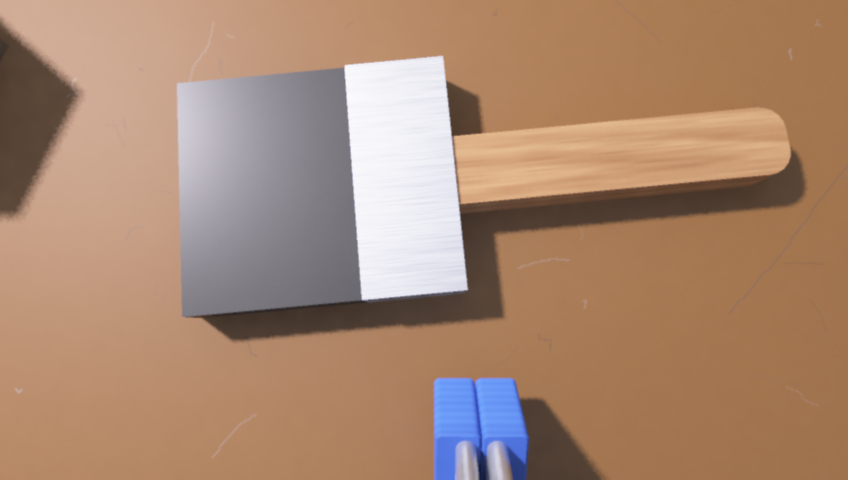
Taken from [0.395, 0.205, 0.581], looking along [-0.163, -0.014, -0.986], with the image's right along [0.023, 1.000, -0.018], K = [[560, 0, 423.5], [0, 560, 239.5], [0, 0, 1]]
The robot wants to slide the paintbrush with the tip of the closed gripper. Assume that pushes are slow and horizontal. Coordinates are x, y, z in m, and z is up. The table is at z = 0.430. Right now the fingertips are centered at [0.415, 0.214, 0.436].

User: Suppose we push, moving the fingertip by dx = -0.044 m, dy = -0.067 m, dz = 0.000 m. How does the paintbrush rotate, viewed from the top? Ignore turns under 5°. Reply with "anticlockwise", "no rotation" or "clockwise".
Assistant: clockwise
